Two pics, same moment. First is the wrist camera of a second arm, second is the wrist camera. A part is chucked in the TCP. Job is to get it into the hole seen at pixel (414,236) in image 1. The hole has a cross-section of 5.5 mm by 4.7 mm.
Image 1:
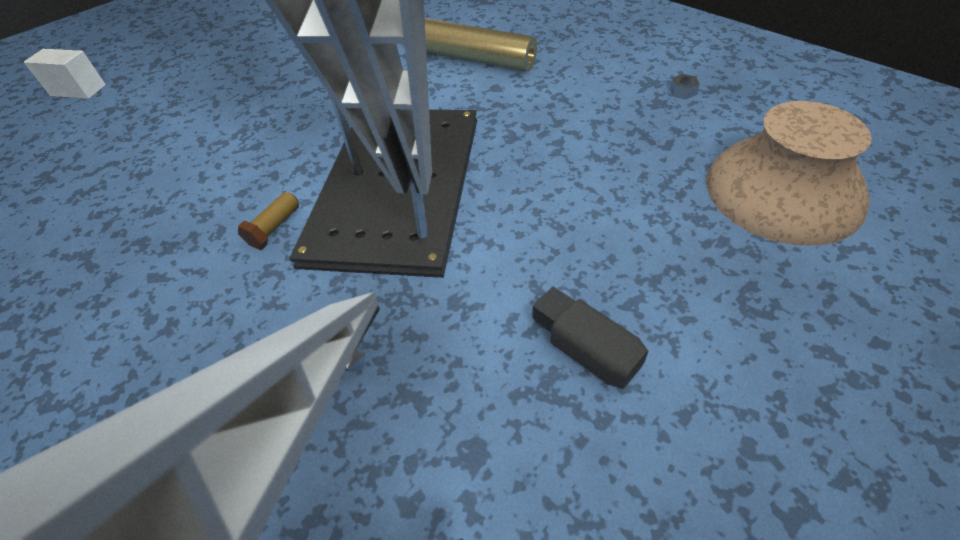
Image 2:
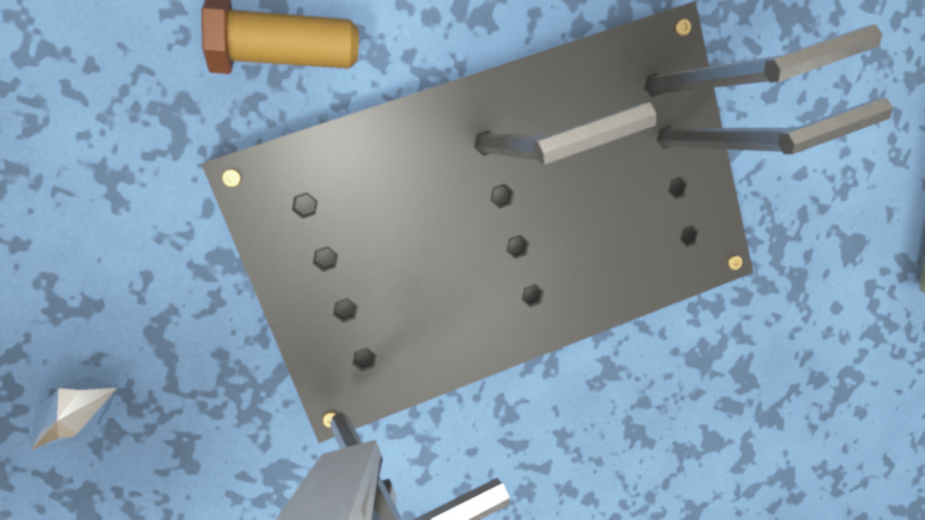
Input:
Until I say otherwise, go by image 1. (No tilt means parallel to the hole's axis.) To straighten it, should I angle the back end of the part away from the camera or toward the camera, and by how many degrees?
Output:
Toward the camera, 9 degrees
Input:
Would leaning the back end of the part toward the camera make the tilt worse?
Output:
No
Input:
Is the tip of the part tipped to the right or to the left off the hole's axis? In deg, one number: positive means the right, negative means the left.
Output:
-3
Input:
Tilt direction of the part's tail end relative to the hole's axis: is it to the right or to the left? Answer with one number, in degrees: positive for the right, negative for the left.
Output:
3
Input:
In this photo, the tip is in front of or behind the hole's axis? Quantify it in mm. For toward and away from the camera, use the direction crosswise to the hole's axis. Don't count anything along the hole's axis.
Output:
in front, 12.7 mm
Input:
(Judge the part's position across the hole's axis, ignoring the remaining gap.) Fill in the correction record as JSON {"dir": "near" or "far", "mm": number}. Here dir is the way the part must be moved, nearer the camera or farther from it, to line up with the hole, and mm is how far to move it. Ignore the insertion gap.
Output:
{"dir": "far", "mm": 12.7}
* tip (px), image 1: (423, 235)
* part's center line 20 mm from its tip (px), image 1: (418, 200)
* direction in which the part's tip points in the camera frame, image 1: [0.04, 0.76, 0.65]
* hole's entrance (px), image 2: (364, 359)
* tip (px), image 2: (339, 421)
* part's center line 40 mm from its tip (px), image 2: (374, 495)
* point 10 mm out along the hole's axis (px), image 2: (366, 372)
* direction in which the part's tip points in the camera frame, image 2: [-0.35, -0.13, 0.93]
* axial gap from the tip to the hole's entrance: 12.3 mm
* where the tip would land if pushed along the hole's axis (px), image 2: (338, 401)
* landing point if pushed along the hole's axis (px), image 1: (426, 252)
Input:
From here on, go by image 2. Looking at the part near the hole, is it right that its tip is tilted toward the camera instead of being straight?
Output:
No
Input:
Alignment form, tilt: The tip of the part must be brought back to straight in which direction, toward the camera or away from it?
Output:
The tip must be brought back 3° toward the camera.
